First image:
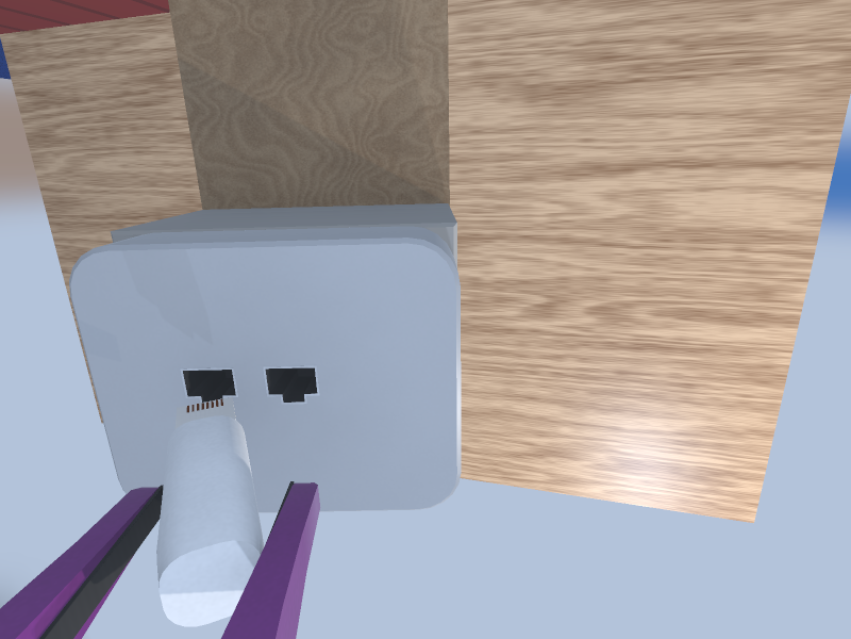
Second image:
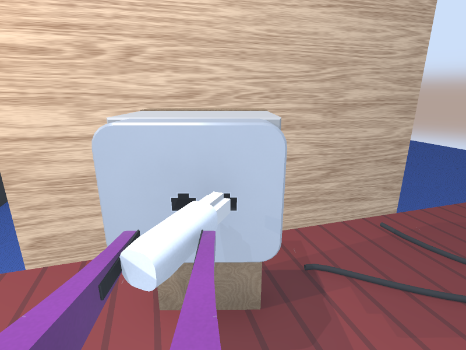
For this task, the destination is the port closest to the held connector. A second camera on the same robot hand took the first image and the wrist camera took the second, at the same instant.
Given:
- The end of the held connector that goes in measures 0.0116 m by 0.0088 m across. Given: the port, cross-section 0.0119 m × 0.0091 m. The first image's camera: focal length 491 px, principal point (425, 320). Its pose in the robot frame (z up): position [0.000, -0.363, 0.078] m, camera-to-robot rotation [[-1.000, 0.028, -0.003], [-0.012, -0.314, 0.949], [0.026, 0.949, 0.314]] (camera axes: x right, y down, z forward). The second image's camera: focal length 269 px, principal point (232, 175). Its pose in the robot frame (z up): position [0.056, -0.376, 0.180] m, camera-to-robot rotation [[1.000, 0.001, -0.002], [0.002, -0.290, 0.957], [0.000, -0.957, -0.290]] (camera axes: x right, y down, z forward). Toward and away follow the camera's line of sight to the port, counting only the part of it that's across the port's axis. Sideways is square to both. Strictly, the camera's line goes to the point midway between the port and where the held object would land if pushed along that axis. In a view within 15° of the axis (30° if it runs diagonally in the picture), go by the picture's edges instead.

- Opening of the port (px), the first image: (209, 383)
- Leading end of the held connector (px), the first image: (207, 414)
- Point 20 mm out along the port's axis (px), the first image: (168, 425)
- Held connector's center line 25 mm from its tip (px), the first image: (209, 474)
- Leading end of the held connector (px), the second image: (218, 203)
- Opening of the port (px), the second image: (224, 204)
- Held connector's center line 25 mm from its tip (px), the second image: (189, 227)
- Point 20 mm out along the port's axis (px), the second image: (223, 222)
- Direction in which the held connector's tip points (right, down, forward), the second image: [0.40, -0.27, 0.88]
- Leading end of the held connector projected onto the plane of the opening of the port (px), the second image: (219, 196)
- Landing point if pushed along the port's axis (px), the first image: (222, 397)
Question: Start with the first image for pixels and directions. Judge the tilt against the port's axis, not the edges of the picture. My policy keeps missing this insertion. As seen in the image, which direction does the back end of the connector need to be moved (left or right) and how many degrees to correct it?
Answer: Left, 16.5 degrees
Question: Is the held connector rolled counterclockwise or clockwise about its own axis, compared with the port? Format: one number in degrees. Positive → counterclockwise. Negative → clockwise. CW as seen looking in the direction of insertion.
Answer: 0.0
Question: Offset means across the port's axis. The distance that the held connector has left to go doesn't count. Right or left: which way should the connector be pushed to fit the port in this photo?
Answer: It should be pushed to the left.
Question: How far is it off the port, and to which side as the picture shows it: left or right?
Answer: 4.5 mm to the right
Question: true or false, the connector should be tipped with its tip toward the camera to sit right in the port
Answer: true
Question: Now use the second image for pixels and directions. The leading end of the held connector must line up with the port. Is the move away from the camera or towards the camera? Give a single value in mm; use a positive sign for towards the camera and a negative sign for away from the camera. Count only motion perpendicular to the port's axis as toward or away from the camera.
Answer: -3.7
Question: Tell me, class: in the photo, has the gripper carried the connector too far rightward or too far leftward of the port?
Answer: It has carried it too far leftward.
